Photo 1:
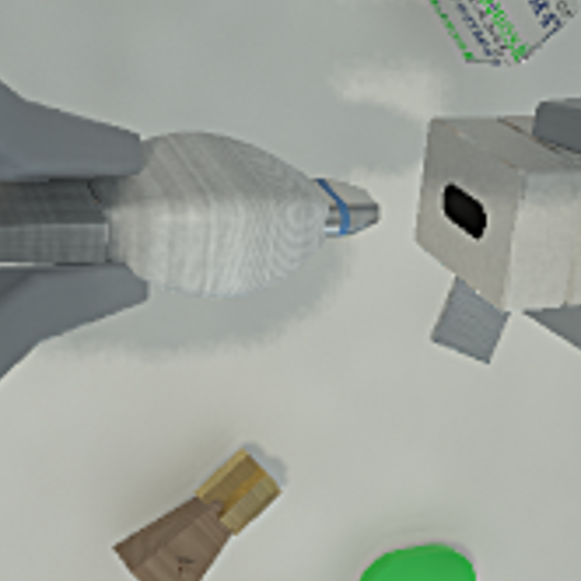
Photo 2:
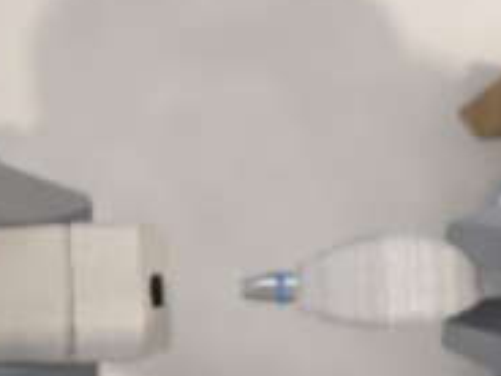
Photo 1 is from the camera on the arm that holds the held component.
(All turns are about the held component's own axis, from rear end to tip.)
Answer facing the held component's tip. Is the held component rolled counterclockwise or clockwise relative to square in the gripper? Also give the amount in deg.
counterclockwise, 26 deg

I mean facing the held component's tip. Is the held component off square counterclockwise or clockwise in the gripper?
counterclockwise

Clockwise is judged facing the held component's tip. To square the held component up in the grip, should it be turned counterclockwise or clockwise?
clockwise

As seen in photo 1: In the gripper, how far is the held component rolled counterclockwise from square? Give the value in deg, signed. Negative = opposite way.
-26
